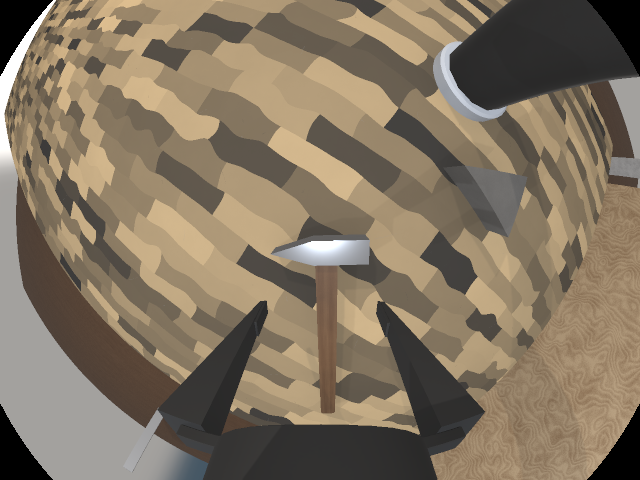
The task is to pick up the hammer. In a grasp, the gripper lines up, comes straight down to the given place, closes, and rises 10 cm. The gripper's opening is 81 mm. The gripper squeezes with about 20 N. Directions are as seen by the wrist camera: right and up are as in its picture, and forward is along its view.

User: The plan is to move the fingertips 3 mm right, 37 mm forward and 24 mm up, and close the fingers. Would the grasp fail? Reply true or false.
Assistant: false
